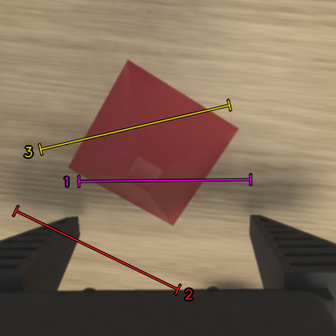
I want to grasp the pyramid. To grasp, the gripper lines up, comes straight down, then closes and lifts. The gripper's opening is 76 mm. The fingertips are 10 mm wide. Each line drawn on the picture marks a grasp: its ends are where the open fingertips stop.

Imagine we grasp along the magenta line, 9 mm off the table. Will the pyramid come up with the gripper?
No
